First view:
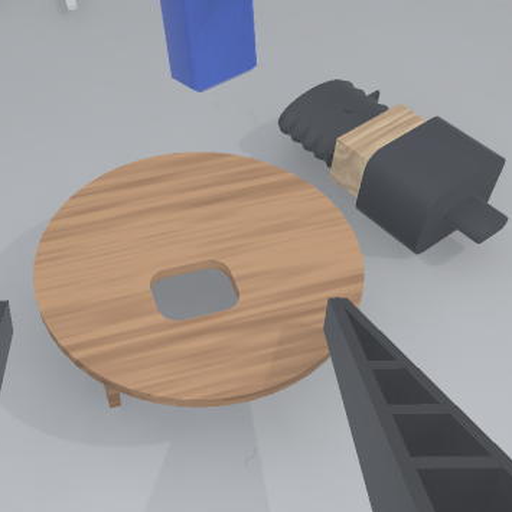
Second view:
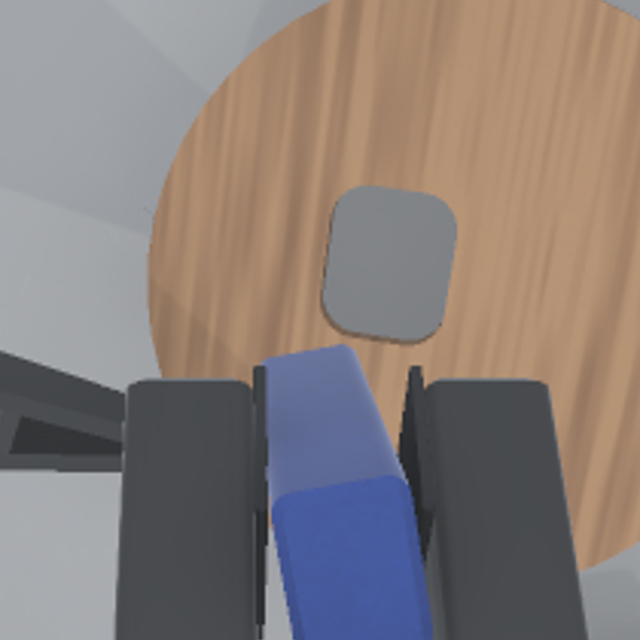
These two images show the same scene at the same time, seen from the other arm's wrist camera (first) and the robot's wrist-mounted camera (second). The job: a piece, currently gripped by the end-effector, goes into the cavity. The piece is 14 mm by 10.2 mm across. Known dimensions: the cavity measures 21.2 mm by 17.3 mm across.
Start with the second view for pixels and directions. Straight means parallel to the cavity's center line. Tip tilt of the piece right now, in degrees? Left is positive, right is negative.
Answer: +11.9°
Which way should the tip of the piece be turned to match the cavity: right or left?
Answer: Right
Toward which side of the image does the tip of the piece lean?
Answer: Left
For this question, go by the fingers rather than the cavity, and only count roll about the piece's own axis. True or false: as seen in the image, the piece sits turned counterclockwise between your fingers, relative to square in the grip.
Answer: True
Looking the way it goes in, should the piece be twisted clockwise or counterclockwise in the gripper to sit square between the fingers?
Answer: It should be twisted clockwise in the gripper.
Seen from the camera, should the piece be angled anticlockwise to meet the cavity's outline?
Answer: No
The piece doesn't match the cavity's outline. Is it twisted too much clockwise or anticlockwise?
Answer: anticlockwise
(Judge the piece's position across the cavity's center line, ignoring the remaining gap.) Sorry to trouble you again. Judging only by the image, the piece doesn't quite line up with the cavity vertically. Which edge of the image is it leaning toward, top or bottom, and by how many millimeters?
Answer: Bottom, 3.5 mm
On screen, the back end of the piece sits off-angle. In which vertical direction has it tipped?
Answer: Up
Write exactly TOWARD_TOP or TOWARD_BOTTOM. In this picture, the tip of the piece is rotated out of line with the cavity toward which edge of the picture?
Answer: TOWARD_BOTTOM
